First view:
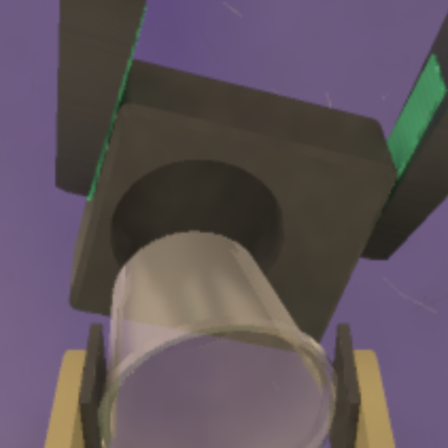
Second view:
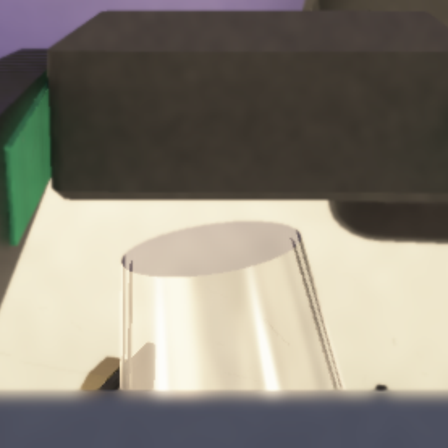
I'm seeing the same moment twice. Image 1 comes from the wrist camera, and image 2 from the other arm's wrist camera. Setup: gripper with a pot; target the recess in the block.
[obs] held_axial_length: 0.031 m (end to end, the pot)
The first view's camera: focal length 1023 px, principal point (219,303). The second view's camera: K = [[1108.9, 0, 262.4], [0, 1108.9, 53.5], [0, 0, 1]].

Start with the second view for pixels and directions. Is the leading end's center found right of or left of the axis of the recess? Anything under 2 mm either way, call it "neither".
neither
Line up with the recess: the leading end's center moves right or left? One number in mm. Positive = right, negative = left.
1
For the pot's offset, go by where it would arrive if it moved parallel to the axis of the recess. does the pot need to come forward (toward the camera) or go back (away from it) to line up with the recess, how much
forward, 3 mm
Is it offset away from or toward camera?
Away
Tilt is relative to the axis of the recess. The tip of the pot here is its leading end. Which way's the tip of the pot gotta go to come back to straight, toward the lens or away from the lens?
Toward
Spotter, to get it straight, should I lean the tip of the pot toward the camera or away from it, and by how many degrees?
Toward the camera, 2°
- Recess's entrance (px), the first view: (197,235)
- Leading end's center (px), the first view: (187,293)
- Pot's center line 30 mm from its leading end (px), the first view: (218,416)
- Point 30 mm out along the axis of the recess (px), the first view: (204,343)
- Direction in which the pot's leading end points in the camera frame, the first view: [-0.18, -0.62, 0.76]
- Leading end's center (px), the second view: (211,246)
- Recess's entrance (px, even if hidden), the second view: (220,159)
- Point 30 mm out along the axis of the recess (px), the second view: (221,364)
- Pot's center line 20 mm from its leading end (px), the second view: (229,379)
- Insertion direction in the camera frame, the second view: [0.00, -0.99, -0.14]
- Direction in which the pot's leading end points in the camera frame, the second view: [-0.13, -0.99, -0.11]
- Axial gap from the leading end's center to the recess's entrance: 14 mm
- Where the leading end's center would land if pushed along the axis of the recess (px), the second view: (211,154)
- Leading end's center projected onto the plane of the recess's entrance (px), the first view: (185,247)
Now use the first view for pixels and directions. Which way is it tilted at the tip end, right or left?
left
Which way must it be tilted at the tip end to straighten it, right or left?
right
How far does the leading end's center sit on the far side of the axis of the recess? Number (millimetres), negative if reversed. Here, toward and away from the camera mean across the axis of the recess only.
3
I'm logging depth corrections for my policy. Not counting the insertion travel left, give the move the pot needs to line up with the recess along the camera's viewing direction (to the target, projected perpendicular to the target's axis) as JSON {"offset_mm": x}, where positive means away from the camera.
{"offset_mm": -3}
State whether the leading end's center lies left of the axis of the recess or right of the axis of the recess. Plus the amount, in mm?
Left, 2 mm
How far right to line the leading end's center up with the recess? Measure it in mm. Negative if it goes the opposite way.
2
